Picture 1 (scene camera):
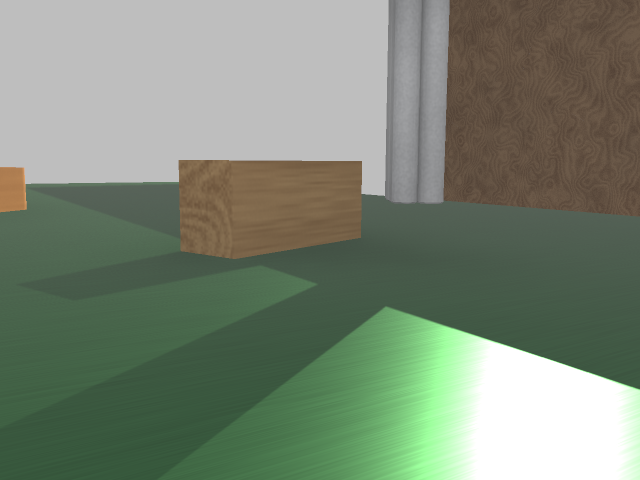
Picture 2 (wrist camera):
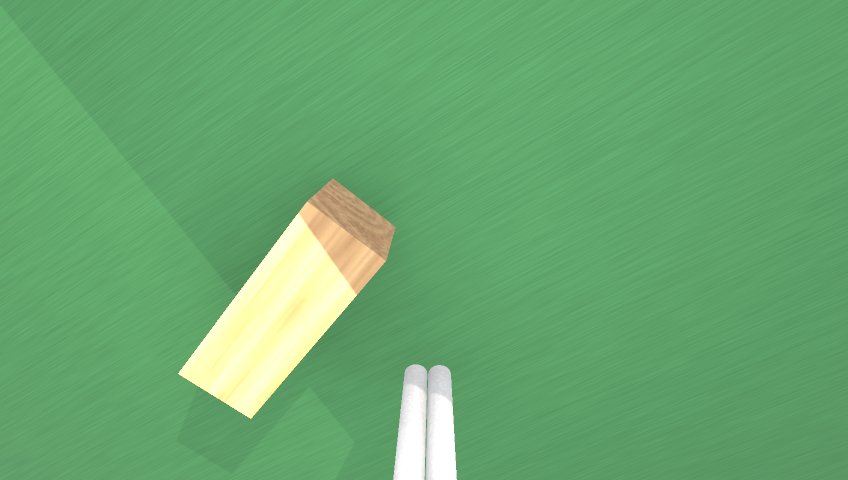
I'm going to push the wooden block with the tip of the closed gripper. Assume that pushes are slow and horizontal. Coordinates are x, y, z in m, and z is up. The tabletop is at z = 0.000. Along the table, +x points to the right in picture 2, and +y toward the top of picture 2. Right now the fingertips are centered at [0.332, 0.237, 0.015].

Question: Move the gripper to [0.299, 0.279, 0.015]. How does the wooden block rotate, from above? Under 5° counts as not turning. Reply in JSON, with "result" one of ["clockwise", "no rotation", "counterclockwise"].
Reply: {"result": "counterclockwise"}

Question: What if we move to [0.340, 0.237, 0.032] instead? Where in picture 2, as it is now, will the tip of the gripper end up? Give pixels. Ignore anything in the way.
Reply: [459, 438]

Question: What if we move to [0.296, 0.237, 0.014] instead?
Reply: [304, 390]
